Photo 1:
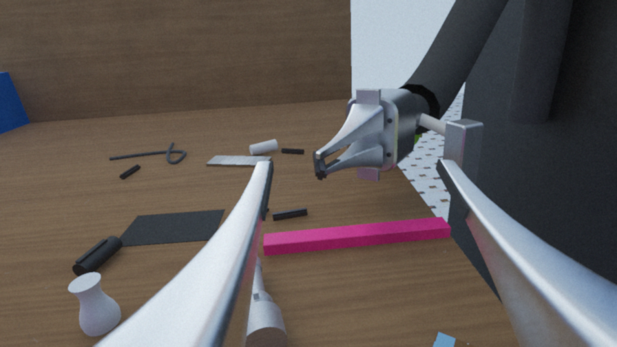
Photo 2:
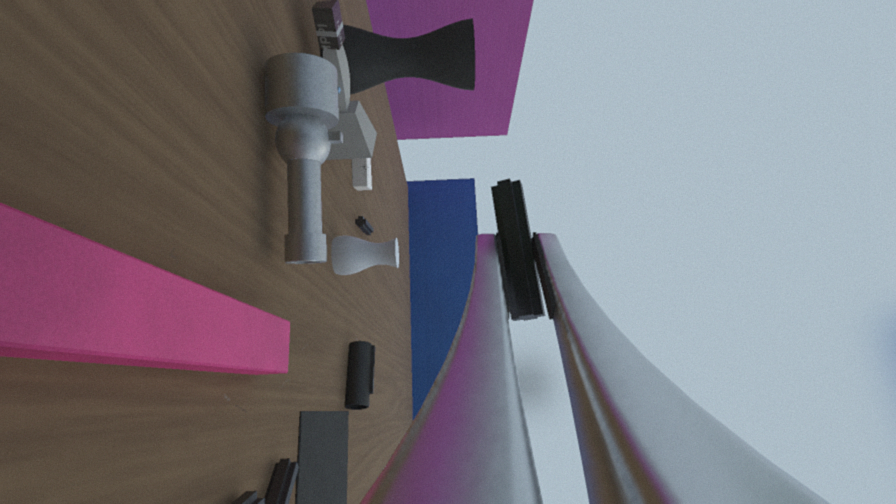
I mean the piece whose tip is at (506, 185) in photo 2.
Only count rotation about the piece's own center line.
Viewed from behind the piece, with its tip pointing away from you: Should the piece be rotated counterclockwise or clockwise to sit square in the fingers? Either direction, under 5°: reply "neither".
Clockwise
